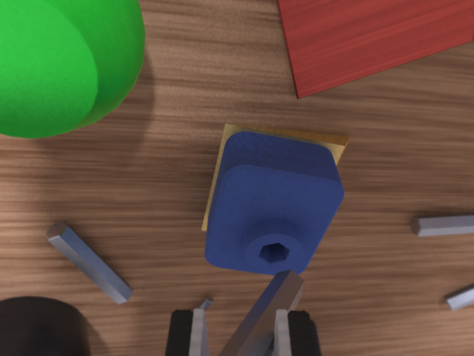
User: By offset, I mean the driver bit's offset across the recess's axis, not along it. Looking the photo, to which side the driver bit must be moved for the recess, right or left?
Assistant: Left
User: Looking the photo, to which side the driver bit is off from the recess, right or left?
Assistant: Right
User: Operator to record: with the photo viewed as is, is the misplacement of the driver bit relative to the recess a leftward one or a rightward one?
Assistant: Rightward
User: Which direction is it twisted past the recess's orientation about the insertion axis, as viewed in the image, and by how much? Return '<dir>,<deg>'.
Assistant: counterclockwise,12.3
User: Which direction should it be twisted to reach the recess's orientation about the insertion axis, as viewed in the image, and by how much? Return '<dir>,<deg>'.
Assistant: clockwise,12.3
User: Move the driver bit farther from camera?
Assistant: Yes
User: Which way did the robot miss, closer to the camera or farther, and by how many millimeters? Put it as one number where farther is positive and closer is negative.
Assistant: -3 mm
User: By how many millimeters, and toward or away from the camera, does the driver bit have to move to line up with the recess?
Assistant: 3 mm away from the camera.
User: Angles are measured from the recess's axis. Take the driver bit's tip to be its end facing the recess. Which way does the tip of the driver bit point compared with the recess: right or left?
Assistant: Right
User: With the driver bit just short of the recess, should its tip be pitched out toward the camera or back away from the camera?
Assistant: Out toward the camera
